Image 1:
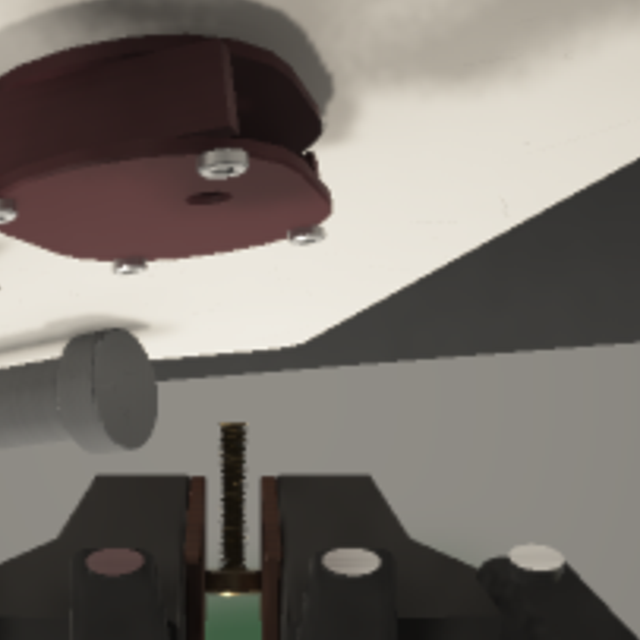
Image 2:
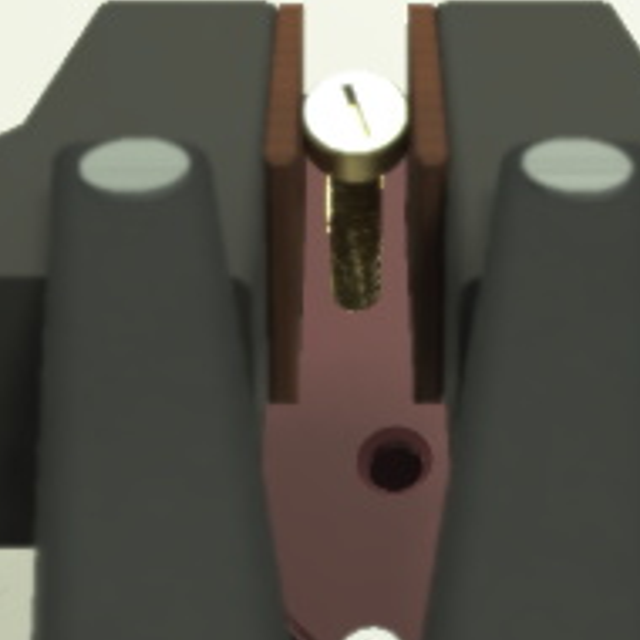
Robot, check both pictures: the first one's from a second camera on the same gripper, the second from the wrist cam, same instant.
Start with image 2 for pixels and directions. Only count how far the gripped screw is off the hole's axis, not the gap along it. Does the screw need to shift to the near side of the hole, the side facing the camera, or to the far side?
far

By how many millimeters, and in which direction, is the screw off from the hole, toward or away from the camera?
2.8 mm toward the camera

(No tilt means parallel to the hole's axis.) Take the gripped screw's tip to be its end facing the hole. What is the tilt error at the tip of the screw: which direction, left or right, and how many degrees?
Left, 6°

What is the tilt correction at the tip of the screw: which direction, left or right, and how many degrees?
Right, 6°

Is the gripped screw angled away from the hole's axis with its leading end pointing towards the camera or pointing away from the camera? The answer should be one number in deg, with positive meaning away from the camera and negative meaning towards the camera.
3

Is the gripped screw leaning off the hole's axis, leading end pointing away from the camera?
Yes
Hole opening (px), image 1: (208, 198)
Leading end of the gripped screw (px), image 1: (233, 422)
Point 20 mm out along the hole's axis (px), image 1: (229, 386)
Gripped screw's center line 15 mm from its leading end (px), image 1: (233, 573)
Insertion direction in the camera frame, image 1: [-0.11, -0.99, 0.07]
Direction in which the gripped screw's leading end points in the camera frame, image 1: [0.00, -0.99, 0.11]
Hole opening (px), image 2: (394, 460)
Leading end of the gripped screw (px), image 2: (355, 290)
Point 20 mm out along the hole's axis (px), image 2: (362, 288)
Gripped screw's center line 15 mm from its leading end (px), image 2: (355, 133)
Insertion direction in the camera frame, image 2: [0.11, 0.73, 0.68]
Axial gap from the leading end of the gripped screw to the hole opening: 23.9 mm
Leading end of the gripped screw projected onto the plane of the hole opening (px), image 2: (395, 499)
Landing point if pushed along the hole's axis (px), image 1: (207, 191)
